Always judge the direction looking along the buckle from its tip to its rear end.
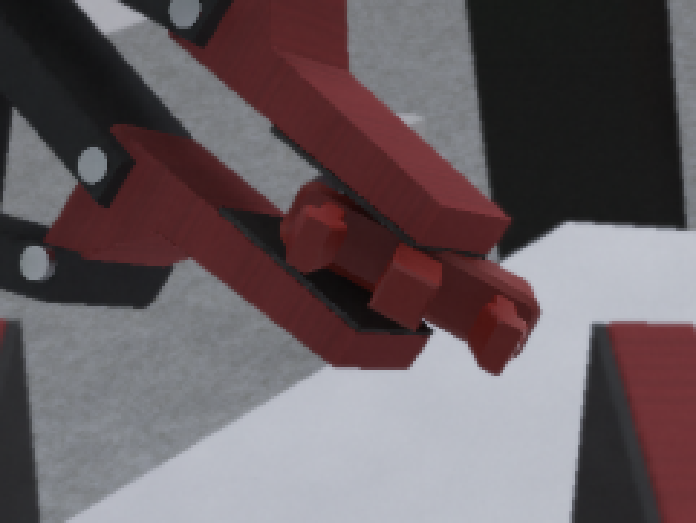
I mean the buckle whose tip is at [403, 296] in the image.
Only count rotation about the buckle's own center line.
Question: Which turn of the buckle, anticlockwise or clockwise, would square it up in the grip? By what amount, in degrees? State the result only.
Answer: clockwise, 5°
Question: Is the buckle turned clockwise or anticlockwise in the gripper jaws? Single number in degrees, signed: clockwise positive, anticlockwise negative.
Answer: -5
